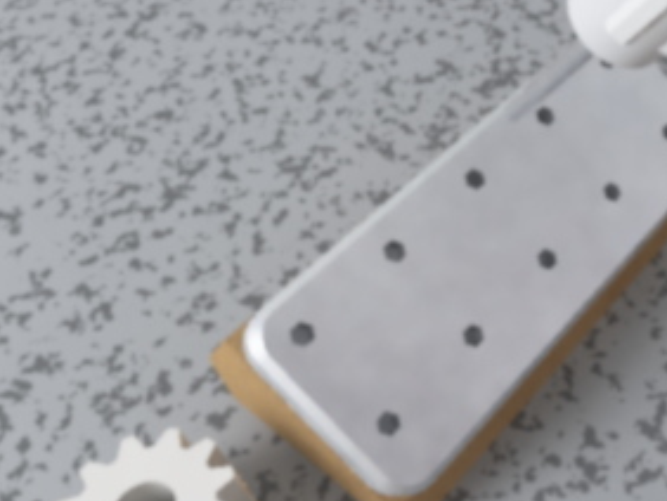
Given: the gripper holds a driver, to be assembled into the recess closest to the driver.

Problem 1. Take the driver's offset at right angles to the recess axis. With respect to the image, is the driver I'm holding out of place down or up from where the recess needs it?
up
